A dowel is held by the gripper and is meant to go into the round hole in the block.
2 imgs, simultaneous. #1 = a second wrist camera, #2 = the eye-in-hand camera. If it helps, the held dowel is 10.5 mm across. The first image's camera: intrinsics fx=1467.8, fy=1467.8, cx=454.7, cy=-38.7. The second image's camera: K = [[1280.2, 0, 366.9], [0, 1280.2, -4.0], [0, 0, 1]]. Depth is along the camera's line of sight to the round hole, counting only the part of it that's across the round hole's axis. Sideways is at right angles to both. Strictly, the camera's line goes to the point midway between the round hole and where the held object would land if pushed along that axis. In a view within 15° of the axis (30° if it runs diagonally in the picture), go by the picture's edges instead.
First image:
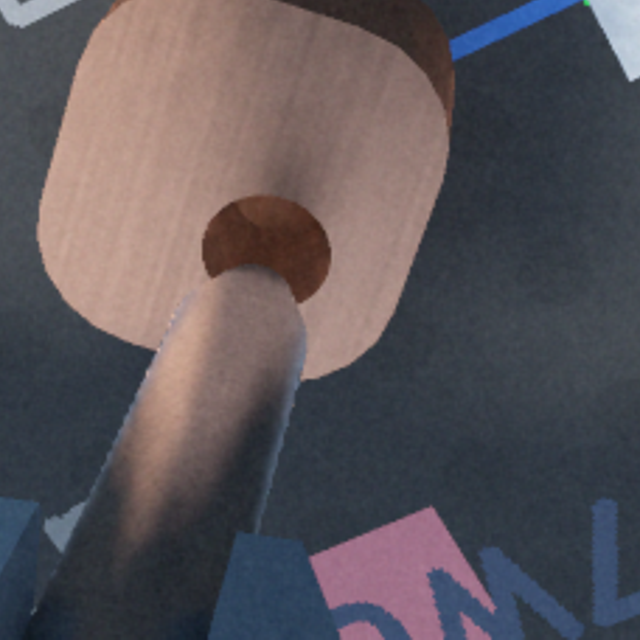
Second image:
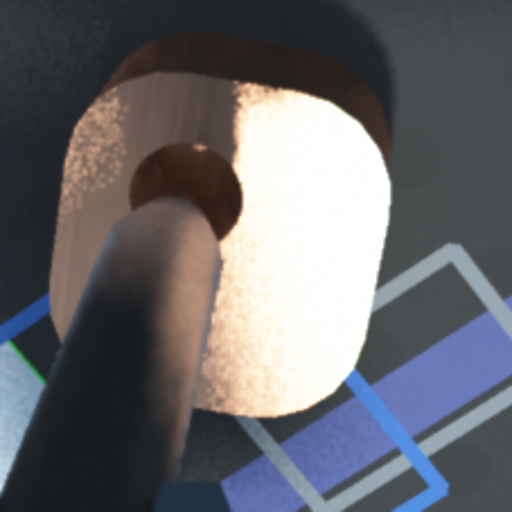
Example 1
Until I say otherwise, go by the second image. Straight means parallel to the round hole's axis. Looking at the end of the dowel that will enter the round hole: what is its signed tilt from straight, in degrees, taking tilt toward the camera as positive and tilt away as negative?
3°
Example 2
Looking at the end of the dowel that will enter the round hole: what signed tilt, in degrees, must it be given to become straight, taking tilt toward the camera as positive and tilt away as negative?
-3°
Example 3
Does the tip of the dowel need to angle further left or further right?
Further right
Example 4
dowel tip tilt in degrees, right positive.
-3
